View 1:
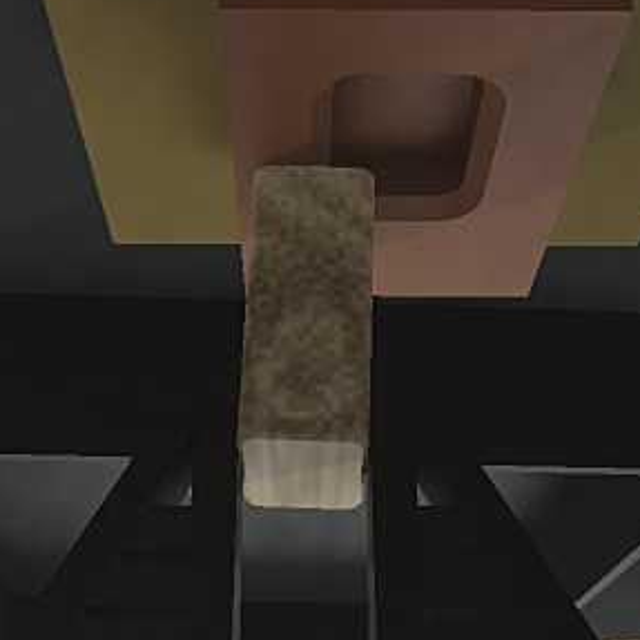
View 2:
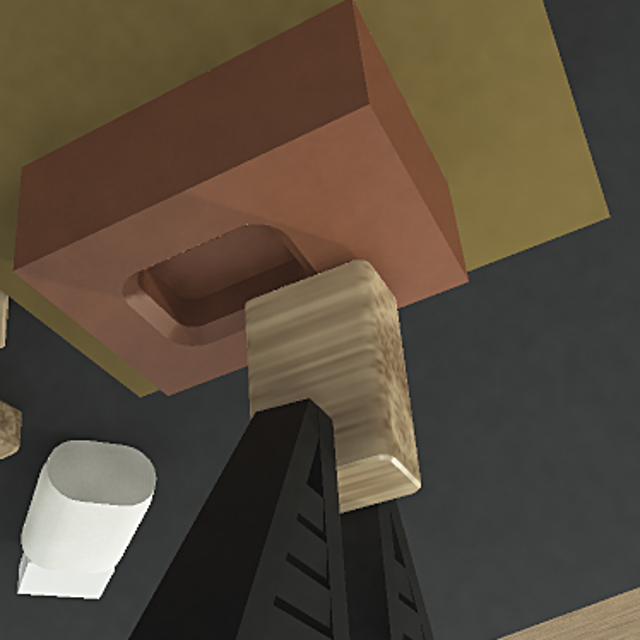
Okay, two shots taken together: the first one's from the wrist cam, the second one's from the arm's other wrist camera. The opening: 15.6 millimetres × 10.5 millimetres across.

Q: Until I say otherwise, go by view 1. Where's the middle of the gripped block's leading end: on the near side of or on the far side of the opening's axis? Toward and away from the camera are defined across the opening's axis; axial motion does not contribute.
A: Far side
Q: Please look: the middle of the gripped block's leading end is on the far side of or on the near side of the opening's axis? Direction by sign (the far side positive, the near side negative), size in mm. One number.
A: 7
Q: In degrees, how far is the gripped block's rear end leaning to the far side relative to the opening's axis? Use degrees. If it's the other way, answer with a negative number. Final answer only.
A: -2
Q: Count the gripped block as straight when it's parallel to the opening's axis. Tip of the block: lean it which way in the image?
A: Left
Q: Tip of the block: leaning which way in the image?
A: Right
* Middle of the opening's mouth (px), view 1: (402, 154)
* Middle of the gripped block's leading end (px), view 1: (314, 216)
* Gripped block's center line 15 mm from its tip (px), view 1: (306, 387)
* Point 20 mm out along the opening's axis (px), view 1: (409, 407)
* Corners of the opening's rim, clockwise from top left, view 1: (333, 87), (489, 88), (461, 211), (329, 211)
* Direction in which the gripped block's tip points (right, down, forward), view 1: [0.04, -0.93, 0.37]
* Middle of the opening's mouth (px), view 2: (223, 290)
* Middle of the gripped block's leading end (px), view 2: (320, 301)
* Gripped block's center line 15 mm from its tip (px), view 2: (332, 427)
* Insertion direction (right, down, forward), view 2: [-0.09, -0.88, 0.47]
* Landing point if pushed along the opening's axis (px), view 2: (320, 298)
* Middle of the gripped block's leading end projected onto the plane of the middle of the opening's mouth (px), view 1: (314, 211)
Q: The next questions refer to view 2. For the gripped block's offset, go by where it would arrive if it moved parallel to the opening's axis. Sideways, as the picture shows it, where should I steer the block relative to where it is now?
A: Further left
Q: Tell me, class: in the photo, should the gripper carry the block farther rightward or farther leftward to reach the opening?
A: It should carry it farther leftward.
